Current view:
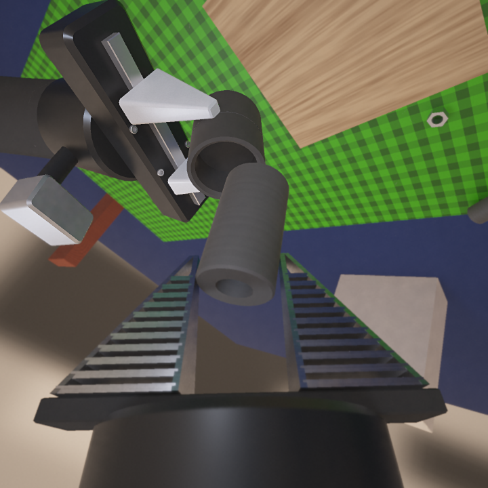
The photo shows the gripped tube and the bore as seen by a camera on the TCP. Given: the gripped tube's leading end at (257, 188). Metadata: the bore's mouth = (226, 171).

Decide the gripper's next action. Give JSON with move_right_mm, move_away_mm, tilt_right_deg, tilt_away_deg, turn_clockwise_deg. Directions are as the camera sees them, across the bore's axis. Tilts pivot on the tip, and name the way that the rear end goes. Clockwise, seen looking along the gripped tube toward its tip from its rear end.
{"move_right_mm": -15.0, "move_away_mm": 8.8, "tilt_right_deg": 12, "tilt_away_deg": -2, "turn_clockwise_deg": 0}

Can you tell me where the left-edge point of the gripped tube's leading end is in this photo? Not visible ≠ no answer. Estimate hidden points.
(226, 184)

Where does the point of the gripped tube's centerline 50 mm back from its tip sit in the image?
(235, 282)

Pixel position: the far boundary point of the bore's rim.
(228, 195)

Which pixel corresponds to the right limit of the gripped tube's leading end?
(288, 192)

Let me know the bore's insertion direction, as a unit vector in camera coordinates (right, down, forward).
[-0.02, -0.79, 0.61]

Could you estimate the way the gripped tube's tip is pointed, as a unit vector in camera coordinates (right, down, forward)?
[0.18, -0.80, 0.57]

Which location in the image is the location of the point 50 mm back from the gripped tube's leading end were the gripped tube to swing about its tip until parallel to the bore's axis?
(263, 282)

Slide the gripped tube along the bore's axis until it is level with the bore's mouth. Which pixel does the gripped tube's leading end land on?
(255, 157)

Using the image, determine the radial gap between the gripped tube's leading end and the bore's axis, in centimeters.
1.74 cm
